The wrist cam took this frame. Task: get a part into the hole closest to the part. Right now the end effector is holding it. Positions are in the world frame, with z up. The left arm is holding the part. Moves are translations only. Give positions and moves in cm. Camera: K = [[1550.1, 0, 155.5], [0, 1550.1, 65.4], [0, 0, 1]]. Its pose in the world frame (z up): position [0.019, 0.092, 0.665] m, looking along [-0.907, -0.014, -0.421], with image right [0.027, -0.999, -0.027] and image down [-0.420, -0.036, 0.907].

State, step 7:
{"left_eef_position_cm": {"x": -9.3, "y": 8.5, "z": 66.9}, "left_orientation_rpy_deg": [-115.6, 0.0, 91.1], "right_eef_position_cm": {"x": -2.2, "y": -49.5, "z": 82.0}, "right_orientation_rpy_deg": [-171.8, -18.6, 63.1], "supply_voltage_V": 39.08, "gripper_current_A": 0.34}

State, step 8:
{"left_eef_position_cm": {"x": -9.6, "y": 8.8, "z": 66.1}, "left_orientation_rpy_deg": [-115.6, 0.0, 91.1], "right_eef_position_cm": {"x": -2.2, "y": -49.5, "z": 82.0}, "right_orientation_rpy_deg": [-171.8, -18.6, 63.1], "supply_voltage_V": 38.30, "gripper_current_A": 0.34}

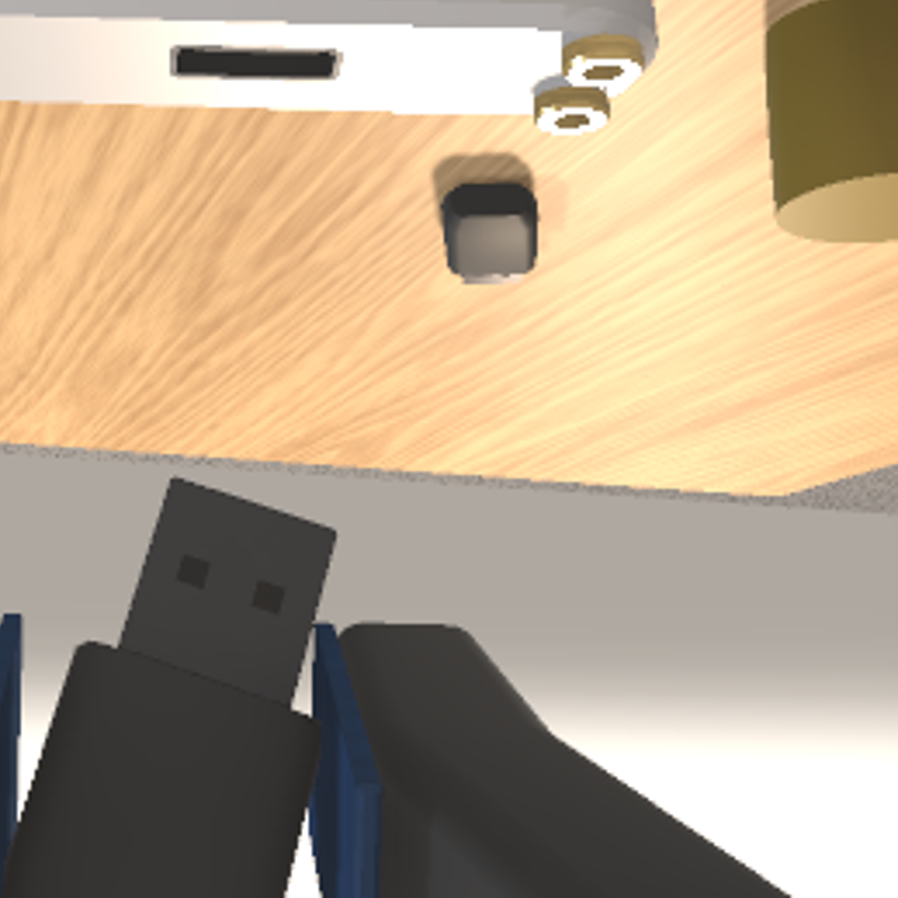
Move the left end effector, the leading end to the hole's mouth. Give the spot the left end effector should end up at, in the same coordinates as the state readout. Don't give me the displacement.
{"x": -9.4, "y": 8.8, "z": 62.7}
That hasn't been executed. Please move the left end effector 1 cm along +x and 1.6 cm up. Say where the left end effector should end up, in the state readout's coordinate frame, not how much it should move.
{"x": -8.6, "y": 8.8, "z": 67.7}
